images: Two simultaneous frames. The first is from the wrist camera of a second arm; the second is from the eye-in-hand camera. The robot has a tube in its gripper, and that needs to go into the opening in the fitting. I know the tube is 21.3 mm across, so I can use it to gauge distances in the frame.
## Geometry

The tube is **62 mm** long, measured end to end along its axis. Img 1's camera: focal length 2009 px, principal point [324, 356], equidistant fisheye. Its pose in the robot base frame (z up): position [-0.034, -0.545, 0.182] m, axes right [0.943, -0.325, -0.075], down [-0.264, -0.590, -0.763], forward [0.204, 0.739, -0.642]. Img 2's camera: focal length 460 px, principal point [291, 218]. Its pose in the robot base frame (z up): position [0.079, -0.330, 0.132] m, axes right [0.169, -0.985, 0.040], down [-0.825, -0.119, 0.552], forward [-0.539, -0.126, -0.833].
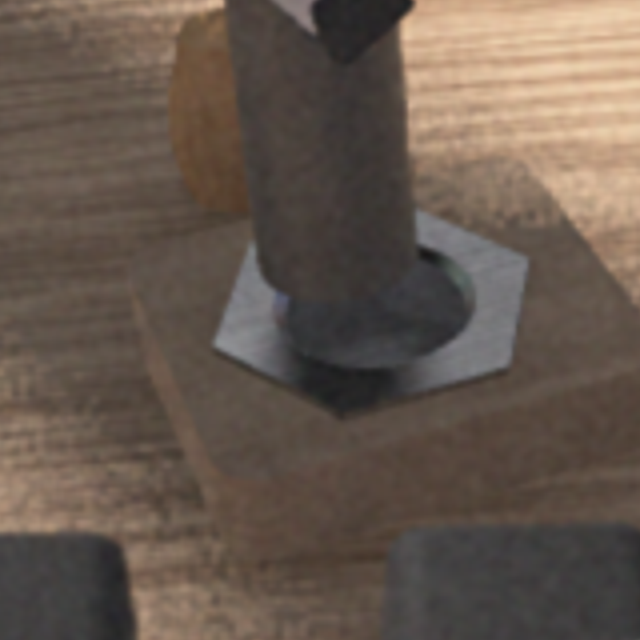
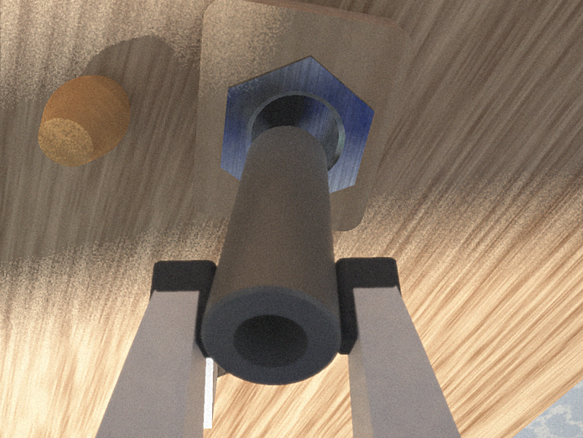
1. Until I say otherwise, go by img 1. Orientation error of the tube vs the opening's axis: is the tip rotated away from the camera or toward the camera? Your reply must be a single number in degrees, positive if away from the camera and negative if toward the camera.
-4
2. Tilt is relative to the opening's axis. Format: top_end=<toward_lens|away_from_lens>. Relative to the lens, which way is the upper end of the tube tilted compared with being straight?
top_end=away_from_lens
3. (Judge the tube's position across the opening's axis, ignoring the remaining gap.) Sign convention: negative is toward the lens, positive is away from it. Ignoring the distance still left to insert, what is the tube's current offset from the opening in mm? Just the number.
0.8
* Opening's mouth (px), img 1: [374, 301]
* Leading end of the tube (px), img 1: [337, 256]
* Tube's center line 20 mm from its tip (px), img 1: [324, 124]
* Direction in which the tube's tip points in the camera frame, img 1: [0.09, 0.81, 0.59]
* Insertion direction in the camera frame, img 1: [0.08, 0.76, 0.64]
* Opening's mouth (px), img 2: [295, 140]
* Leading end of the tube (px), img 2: [286, 164]
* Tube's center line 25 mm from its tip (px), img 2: [282, 213]
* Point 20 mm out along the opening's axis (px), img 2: [299, 174]
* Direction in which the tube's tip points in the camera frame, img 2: [0.03, -0.53, 0.84]
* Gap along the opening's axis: 7.3 mm
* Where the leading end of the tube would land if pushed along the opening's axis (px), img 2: [285, 152]
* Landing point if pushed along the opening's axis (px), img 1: [341, 300]
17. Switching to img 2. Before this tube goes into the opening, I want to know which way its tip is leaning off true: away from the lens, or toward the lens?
Away from the lens
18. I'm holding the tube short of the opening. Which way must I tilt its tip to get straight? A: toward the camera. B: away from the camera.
A
